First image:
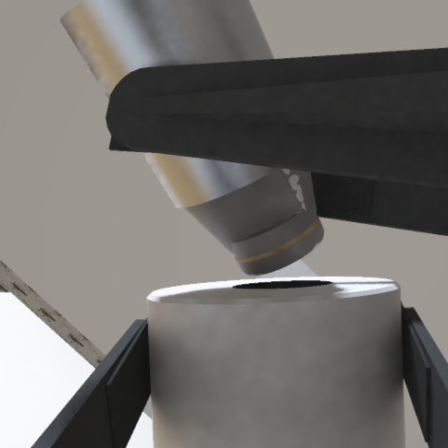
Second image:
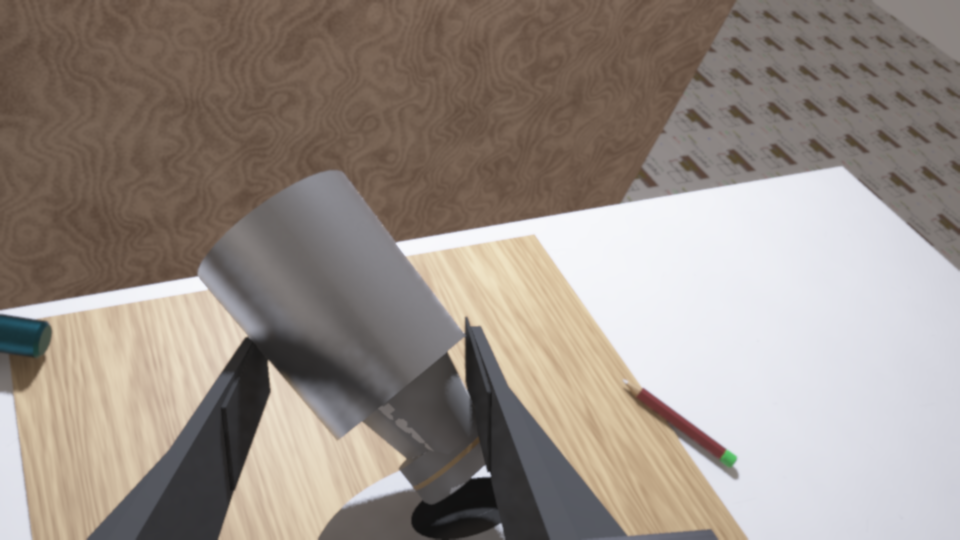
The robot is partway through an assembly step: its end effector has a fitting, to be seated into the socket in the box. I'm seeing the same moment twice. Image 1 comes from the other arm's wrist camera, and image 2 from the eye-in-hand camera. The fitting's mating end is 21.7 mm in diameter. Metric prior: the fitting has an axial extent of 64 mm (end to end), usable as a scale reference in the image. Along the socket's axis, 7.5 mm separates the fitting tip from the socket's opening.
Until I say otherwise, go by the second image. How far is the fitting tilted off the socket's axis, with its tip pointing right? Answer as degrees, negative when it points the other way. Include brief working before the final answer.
Tip at (468, 469)
50 mm back along its center line: (316, 279)
If it were straight, that would be at (409, 232)
The difference has a component of 106.0 px left
At about 5.07 px/mm, that's 106.0 / 5.07 = 20.9 mm
Its tail end leans asin(20.9 / 50) = 25° that way, so its tip points right
Answer: 25
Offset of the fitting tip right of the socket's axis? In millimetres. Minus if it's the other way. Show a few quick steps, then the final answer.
Tip at (468, 469), socket at (466, 505)
Gap along the axis ≈ 7.5 mm
Pushed straight in, it lands at (476, 502)
Its miss has a component of 10.9 px right
Scale that way ≈ 4.89 px/mm
Offset = 10.9 / 4.89 = 2.2 mm
Answer: 2.2
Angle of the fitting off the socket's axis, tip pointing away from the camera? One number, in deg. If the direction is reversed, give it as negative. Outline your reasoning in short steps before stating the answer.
If it were straight, the fitting would be seen about 65° from end-on
It's seen about 81° from end-on
Its tail end leans 81 - 65 = 16° away from the camera, so its tip points towards the camera
Answer: -16
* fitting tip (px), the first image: (284, 252)
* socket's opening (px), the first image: (282, 284)
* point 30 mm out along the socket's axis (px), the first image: (278, 156)
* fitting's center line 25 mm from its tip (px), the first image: (235, 157)
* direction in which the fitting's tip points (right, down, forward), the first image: [0.39, 0.85, 0.35]
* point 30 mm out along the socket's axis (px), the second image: (432, 369)
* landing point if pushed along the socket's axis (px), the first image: (285, 283)
